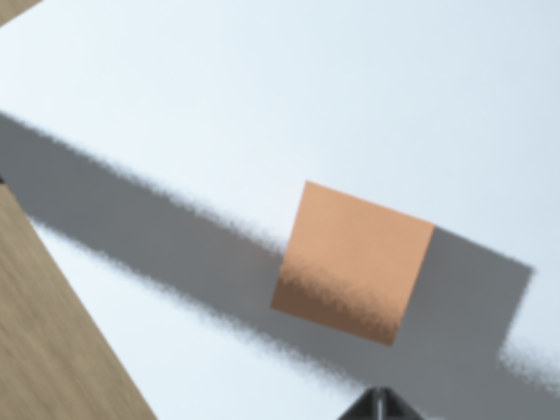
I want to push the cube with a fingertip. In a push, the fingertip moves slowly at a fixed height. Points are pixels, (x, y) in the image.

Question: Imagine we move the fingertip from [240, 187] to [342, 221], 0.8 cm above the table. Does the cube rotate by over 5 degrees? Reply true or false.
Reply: true
